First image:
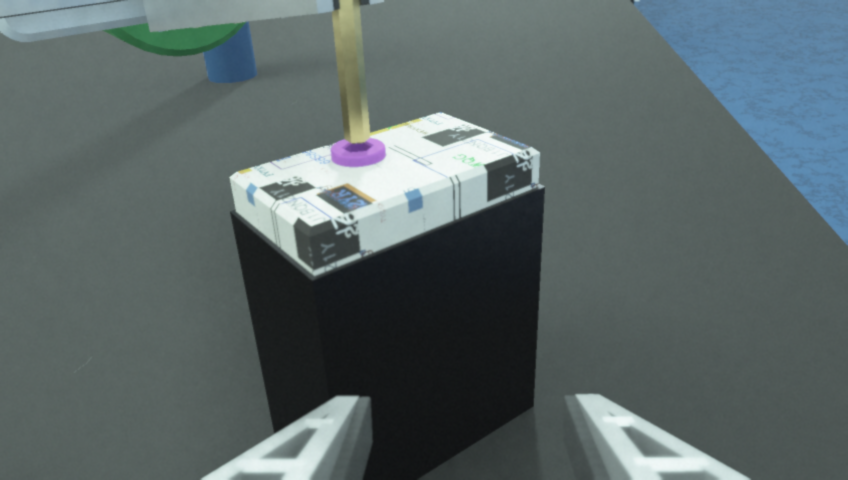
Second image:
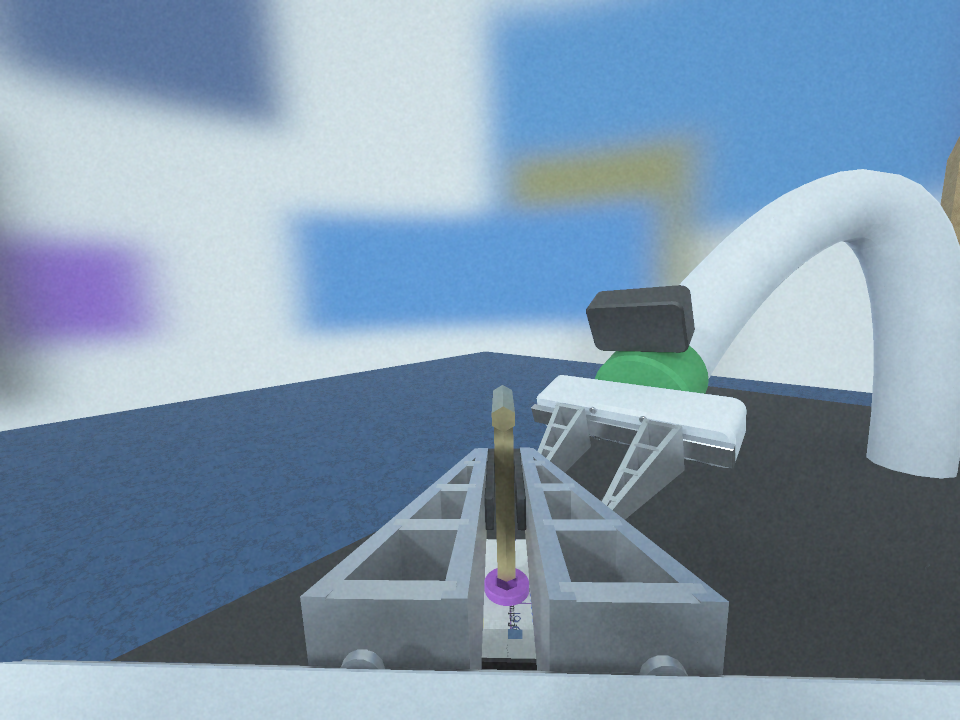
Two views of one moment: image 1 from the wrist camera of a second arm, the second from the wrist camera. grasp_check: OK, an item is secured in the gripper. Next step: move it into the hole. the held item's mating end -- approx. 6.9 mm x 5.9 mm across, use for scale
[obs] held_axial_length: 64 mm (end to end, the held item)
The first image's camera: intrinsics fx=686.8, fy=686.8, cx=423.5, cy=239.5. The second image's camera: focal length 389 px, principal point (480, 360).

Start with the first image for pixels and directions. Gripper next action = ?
It's lined up and straight, so slide it straight in.
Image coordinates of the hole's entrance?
(357, 146)
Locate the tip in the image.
(357, 140)
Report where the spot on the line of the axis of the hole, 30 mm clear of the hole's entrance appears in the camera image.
(347, 32)
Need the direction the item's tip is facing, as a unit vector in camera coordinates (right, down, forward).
[0.04, 0.87, 0.49]
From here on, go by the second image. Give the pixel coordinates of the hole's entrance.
(506, 580)
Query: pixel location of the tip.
(506, 575)
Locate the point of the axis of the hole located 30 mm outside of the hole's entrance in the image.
(504, 497)
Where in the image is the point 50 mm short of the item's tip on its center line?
(503, 431)
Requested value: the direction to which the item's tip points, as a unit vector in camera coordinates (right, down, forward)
[0.03, 0.99, 0.16]
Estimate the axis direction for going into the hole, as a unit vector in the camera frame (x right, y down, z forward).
[0.03, 0.99, 0.16]
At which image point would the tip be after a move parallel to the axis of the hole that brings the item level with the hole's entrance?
(506, 580)
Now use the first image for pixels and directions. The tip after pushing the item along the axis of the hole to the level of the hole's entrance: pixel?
(358, 146)
